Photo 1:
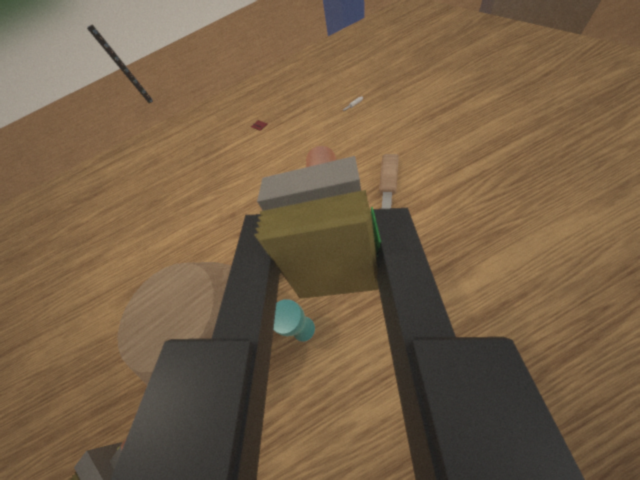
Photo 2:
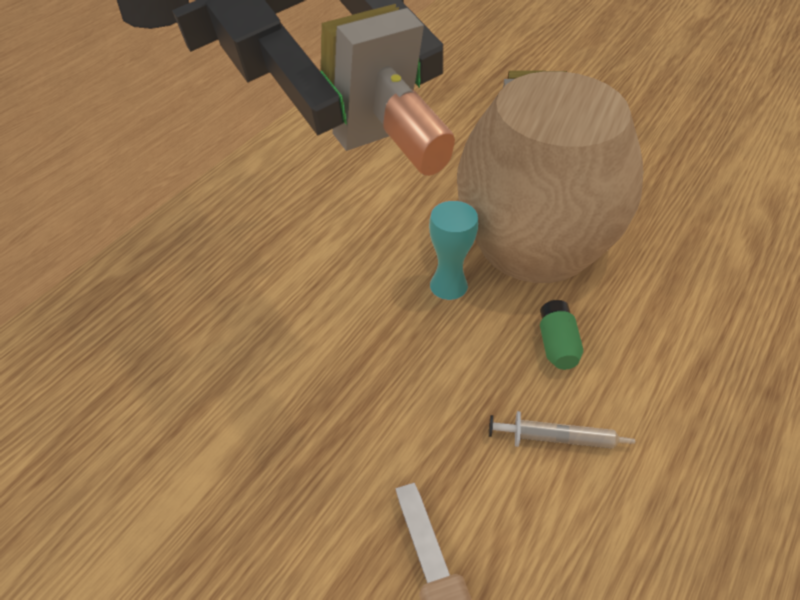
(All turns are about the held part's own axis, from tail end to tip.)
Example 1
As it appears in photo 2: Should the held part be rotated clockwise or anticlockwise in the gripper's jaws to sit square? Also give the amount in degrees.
anticlockwise, 11°
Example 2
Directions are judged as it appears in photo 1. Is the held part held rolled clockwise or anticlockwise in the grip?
anticlockwise
